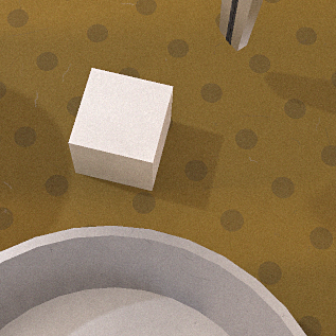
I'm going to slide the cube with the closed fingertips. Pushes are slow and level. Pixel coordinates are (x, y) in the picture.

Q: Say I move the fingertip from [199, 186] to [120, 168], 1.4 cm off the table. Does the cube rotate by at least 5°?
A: Yes.
